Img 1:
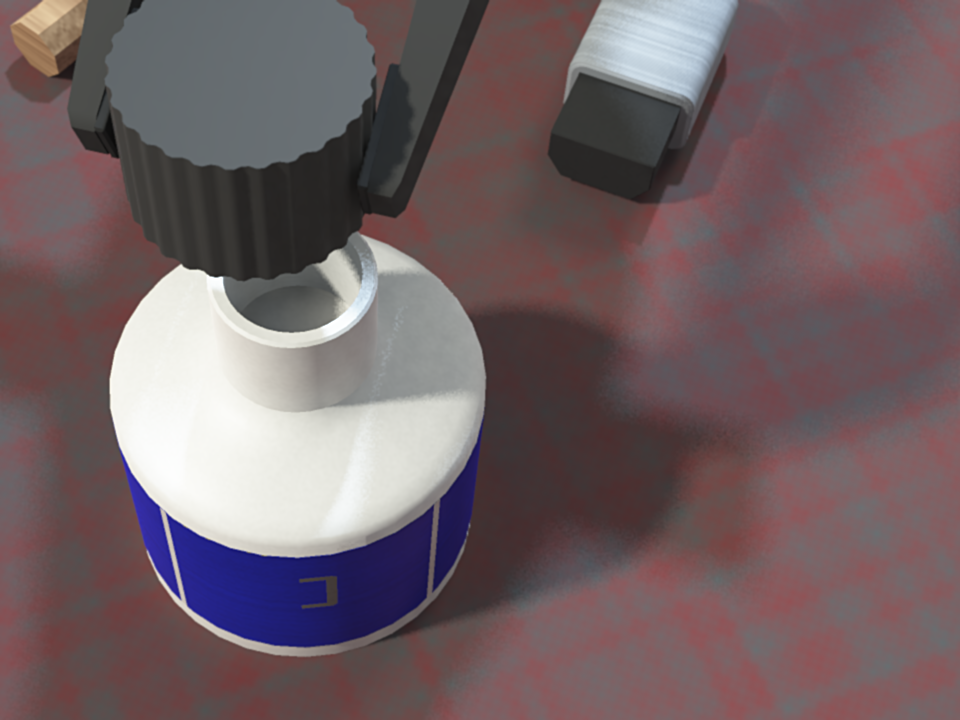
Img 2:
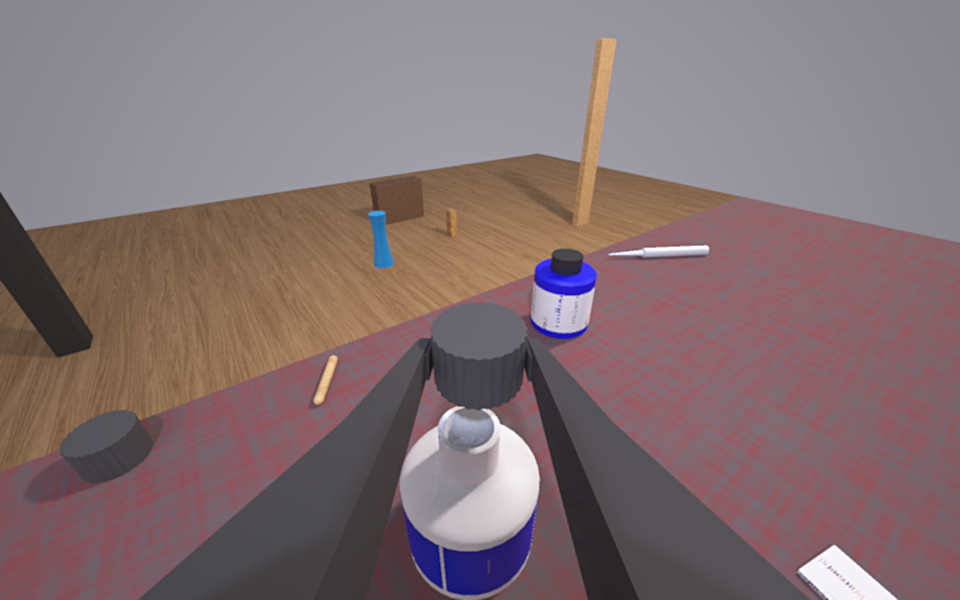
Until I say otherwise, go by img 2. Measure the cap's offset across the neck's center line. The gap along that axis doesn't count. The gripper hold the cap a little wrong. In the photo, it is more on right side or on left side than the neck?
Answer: Right side
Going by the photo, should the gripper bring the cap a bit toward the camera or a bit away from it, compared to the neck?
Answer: A bit toward the camera, 3 mm.
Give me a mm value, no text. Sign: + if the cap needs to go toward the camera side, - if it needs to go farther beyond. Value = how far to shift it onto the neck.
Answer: 3
